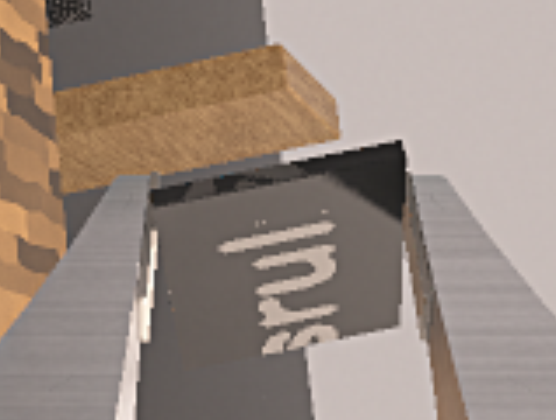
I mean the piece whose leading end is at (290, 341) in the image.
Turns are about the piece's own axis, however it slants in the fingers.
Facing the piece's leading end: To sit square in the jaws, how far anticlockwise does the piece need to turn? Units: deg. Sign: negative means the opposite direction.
11

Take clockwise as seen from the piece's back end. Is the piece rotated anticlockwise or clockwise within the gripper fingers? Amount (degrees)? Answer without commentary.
11 deg anticlockwise

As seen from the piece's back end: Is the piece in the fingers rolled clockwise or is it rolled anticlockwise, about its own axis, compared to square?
anticlockwise

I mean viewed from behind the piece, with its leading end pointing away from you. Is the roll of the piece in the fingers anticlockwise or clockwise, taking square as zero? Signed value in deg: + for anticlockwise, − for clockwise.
11
